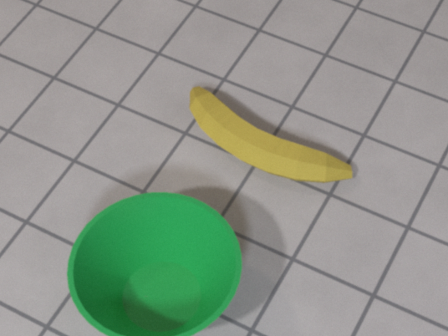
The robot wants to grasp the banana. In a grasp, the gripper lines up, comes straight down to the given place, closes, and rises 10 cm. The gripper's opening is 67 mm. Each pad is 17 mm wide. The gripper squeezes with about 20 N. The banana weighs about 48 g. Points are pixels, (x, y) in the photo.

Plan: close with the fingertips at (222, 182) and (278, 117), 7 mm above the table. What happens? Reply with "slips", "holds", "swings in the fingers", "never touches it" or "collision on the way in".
holds
